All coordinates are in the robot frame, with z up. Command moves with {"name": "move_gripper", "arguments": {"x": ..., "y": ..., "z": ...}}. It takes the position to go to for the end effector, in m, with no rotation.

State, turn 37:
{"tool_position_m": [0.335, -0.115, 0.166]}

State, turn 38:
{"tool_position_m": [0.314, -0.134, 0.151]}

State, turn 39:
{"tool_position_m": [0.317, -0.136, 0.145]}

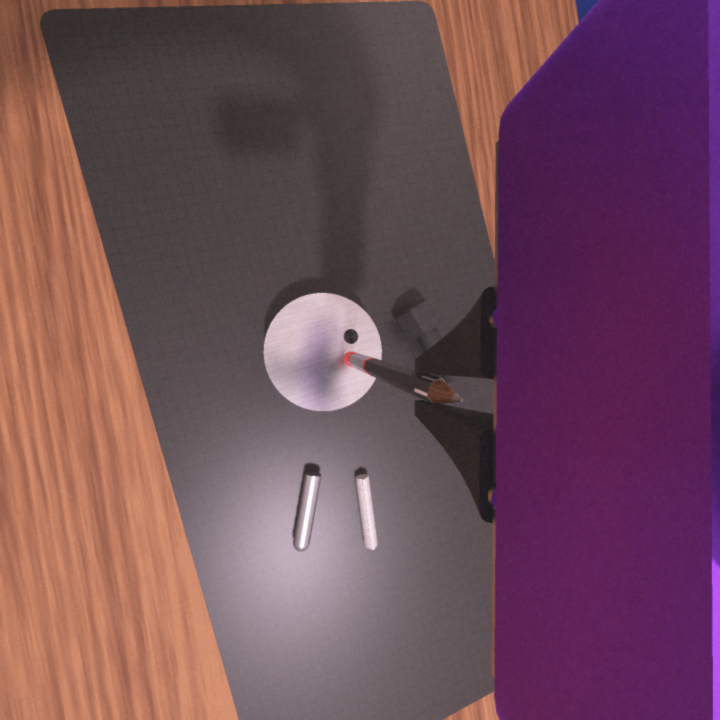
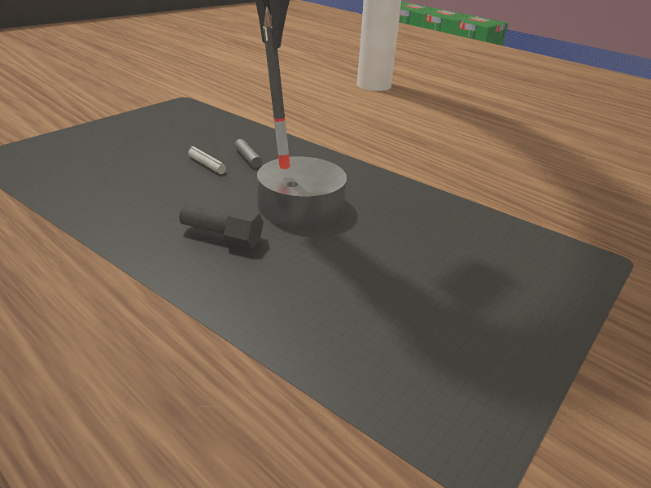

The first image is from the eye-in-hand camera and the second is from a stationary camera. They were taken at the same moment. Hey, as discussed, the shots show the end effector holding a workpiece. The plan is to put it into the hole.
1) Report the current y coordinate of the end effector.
-0.136
